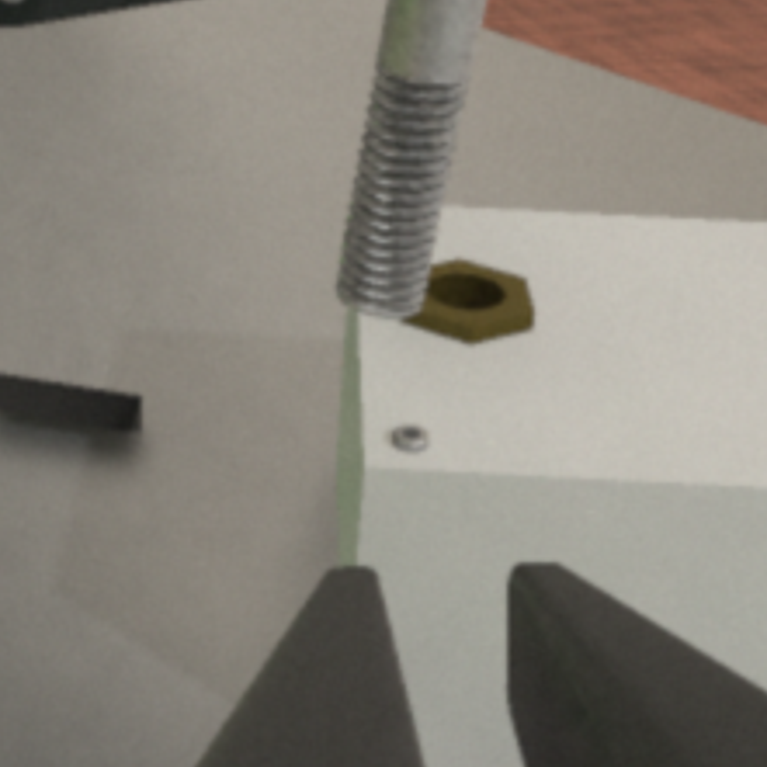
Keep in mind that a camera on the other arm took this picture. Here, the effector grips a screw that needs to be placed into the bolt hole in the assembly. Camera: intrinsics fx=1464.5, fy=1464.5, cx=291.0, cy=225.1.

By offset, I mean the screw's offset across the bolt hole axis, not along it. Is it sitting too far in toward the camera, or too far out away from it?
Too far in toward the camera

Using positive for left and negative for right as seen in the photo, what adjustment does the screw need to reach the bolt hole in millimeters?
-11 mm

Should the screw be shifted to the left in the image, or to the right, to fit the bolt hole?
It should be shifted to the right.

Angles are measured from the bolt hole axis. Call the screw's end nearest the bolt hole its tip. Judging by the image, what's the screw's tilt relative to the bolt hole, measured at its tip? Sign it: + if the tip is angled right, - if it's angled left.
-6°
